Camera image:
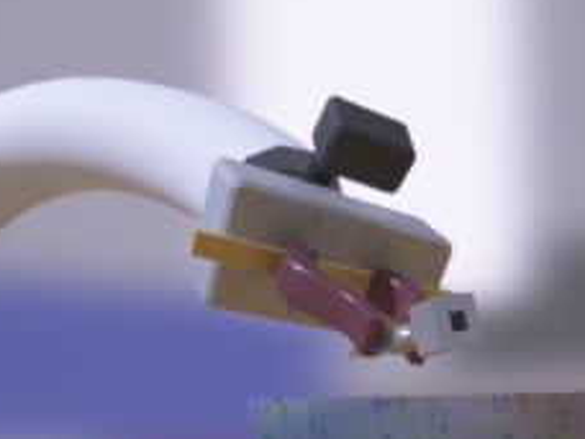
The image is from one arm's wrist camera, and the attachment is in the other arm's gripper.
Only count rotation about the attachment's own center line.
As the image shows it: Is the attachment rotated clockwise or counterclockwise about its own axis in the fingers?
Counterclockwise
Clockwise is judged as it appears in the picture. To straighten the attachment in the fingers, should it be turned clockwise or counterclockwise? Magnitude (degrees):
19 degrees clockwise
